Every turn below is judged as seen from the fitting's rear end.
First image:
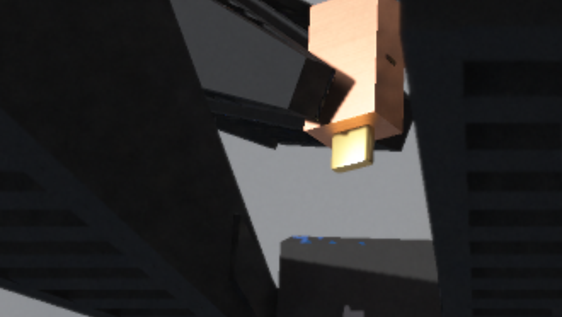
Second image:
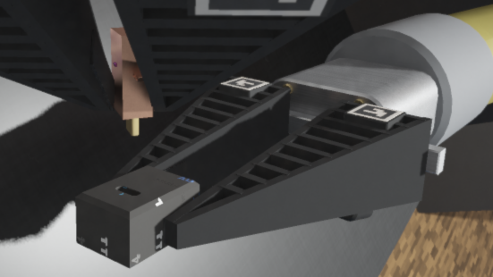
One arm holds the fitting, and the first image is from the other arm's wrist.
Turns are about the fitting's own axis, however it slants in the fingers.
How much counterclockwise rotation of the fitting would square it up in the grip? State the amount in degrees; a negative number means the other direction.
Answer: -20

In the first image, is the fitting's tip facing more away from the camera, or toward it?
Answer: Toward
